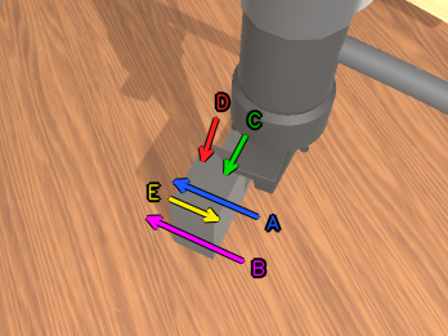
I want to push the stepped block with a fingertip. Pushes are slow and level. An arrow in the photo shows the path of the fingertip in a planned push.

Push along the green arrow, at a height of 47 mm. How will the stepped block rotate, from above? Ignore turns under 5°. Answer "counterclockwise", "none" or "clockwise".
none
